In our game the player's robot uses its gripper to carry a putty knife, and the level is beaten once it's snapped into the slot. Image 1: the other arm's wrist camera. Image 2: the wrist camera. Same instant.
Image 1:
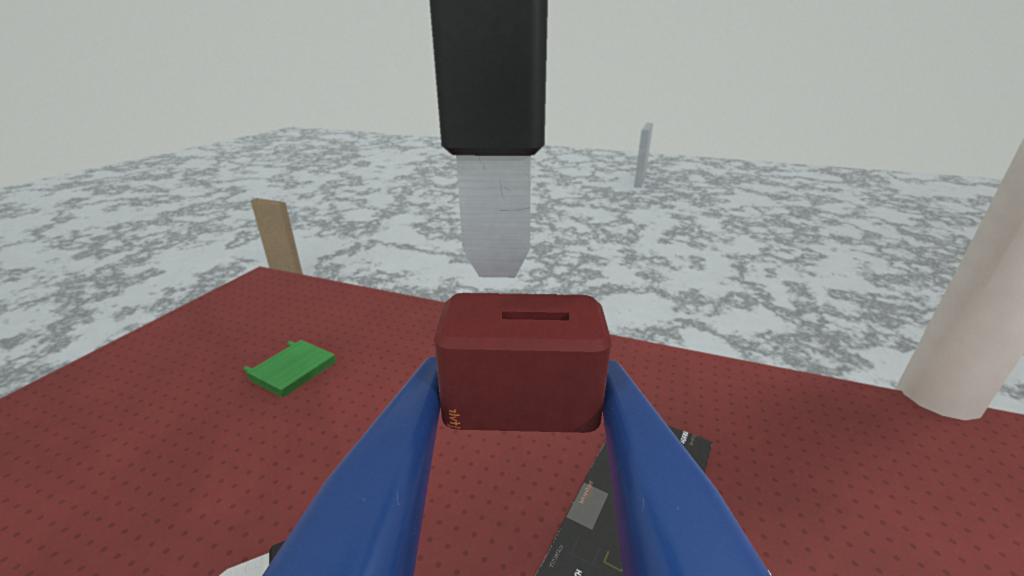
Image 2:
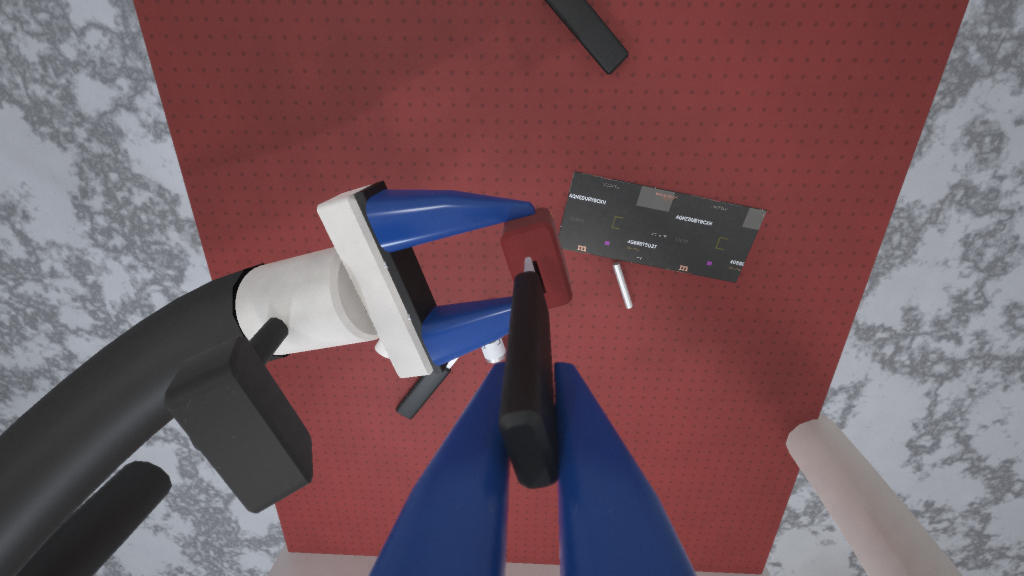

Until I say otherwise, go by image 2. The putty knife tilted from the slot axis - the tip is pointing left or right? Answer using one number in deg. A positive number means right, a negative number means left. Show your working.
Tip at [532, 267]
50 mm back along its center line: [531, 318]
If it were straight, that would be at [531, 320]
The difference has a component of 0.6 px right
At about 2.81 px/mm, that's 0.6 / 2.81 = 0.2 mm
Its rear end leans asin(0.2 / 50) = 0° that way
=> 0

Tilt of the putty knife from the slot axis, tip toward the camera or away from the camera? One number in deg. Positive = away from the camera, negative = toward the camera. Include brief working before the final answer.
Tip at [532, 267]
50 mm back along its center line: [531, 318]
If it were straight, that would be at [531, 320]
The difference has a component of 1.9 px toward the camera
At about 2.48 px/mm, that's 1.9 / 2.48 = 0.8 mm
Its rear end leans asin(0.8 / 50) = 1° that way, so its tip points away from the camera
=> 1

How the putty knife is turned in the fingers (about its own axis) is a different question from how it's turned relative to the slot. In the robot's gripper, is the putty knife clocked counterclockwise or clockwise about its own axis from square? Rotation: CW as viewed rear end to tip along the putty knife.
counterclockwise

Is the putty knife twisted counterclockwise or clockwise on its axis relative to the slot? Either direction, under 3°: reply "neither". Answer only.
neither

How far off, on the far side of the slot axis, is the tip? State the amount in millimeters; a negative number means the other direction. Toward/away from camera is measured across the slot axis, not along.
-9.7

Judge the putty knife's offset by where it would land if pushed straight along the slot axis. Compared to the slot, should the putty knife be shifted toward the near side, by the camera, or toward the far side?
Toward the far side, 9.7 mm.
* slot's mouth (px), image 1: [535, 315]
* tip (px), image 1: [497, 276]
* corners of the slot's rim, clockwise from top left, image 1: [502, 311], [569, 312], [570, 320], [501, 319]
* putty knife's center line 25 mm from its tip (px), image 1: [494, 178]
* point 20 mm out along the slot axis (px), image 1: [538, 246]
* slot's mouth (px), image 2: [537, 277]
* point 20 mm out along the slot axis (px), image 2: [537, 295]
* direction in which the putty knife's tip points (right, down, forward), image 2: [0.05, -0.40, 0.92]
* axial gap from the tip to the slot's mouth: 11.4 mm
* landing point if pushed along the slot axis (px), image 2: [532, 259]
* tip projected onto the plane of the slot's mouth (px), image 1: [497, 314]
